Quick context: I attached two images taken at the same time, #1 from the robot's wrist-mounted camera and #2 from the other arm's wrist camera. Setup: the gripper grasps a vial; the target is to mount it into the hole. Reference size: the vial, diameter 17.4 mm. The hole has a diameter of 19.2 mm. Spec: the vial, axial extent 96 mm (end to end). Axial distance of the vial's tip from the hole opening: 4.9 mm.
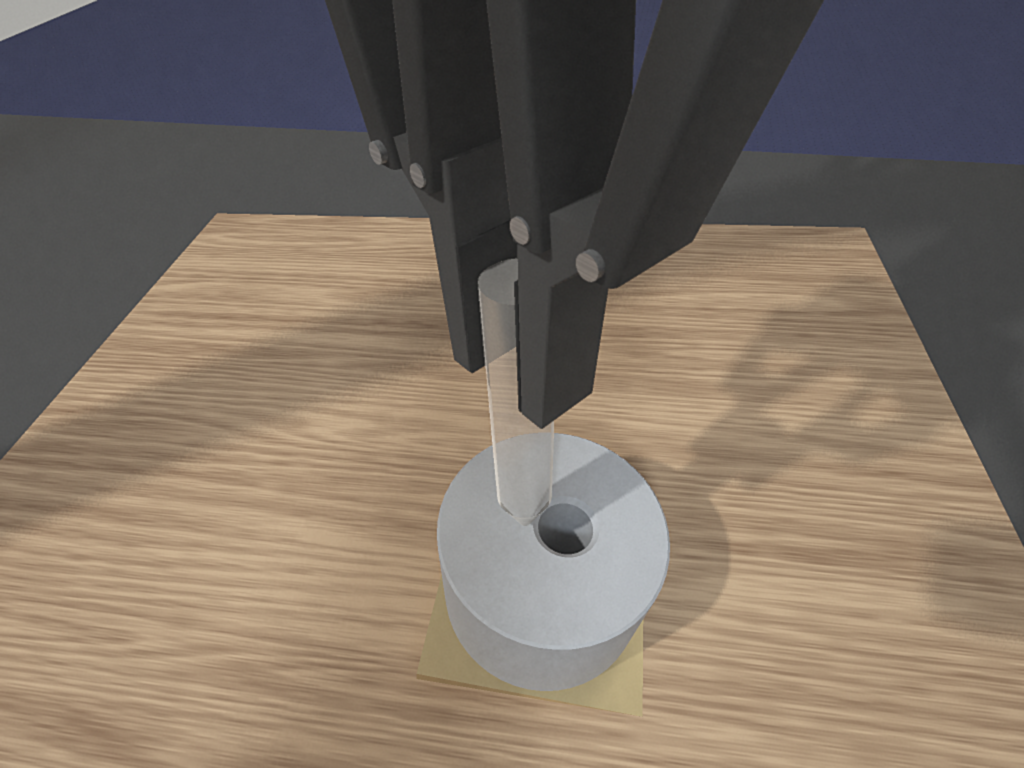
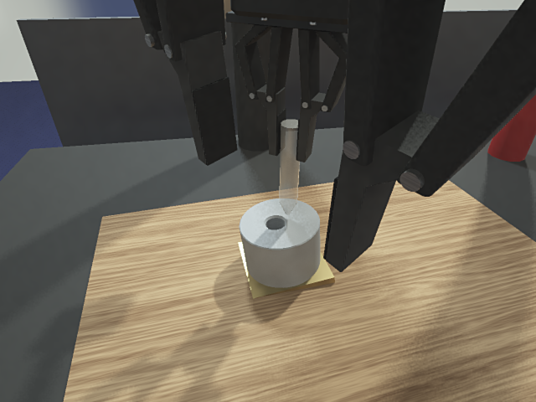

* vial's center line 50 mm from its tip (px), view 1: (522, 421)
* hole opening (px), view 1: (566, 525)
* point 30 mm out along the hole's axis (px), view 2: (272, 197)
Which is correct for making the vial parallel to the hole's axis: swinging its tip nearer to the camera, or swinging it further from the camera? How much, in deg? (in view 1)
further, 3°
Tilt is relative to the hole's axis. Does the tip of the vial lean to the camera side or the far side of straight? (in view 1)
It leans to the camera side, by 3°.
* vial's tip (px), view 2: (287, 213)
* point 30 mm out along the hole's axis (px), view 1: (576, 479)
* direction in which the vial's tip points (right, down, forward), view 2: [0.00, 0.79, 0.61]
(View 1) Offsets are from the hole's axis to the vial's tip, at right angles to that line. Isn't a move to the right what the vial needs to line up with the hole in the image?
Yes
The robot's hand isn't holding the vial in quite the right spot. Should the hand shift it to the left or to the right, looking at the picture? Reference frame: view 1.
It should shift it to the right.
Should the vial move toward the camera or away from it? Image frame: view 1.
away
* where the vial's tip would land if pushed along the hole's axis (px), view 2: (287, 217)
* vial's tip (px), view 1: (525, 520)
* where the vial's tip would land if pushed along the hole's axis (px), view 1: (524, 526)
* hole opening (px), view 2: (275, 222)
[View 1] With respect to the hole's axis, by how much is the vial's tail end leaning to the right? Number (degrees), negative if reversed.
-5
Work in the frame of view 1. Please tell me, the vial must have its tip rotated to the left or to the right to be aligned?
To the left.
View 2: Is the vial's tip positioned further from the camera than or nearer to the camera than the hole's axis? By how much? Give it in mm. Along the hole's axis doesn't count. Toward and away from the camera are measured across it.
further, 6 mm
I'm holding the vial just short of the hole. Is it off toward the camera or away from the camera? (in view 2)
It's off away from the camera.
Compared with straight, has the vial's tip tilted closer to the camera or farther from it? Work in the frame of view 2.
Farther from the camera.
